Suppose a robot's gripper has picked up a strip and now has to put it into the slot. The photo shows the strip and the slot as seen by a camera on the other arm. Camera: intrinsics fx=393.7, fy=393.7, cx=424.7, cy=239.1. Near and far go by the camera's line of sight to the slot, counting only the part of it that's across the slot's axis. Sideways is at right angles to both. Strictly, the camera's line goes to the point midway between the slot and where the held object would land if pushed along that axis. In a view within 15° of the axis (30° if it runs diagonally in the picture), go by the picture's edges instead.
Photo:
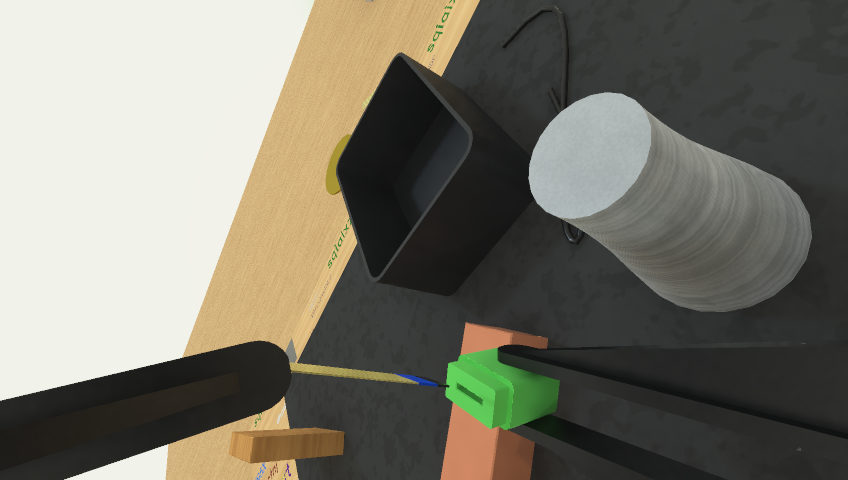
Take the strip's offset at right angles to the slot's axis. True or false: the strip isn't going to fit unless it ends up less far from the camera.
False
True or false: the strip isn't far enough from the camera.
True
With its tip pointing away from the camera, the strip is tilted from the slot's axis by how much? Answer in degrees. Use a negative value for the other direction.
+12
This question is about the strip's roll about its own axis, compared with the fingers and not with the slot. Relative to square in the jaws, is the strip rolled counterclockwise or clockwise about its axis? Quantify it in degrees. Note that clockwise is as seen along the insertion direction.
13° clockwise
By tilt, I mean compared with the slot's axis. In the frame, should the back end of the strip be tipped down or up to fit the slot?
down
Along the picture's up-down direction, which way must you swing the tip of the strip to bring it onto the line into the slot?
Upward
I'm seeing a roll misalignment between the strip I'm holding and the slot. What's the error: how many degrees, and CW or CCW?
10° CCW
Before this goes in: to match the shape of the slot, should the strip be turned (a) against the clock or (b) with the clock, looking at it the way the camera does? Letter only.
b
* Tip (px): (436, 382)
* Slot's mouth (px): (468, 393)
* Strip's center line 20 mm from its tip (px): (371, 375)
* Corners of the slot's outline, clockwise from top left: (456, 382), (482, 399), (481, 405), (456, 388)
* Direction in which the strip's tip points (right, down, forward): [0.73, 0.30, 0.61]
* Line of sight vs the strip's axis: 46°
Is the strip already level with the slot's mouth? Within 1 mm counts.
No
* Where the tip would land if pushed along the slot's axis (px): (470, 373)
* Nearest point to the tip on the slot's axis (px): (434, 403)
